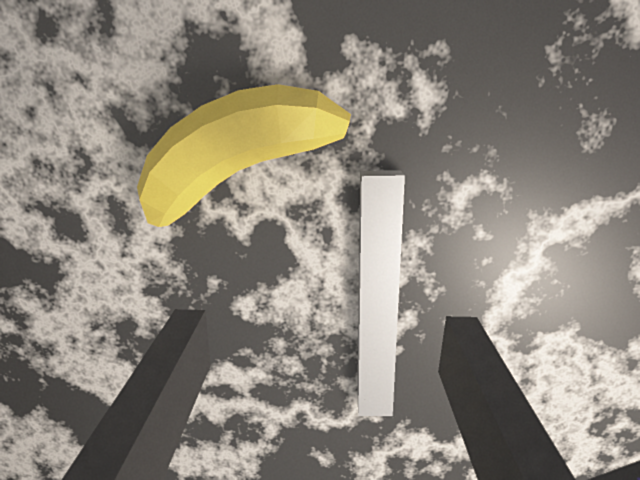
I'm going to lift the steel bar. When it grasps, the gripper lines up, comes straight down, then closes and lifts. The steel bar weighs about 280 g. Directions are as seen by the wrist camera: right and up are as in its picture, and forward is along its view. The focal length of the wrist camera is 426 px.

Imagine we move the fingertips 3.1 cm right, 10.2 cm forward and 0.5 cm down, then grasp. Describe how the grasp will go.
It's held firmly, and lifts cleanly.

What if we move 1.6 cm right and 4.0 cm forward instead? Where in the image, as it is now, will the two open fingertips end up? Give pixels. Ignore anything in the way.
(273, 314) and (452, 318)

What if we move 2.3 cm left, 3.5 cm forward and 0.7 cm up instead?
(173, 298) and (356, 303)

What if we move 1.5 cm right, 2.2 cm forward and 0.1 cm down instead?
(265, 324) and (464, 330)

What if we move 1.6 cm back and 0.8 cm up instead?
(193, 321) and (457, 328)

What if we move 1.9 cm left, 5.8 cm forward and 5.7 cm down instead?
(200, 435) and (360, 440)

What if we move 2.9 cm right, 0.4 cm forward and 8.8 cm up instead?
(301, 58) and (528, 62)

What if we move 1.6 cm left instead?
(157, 335) and (389, 342)
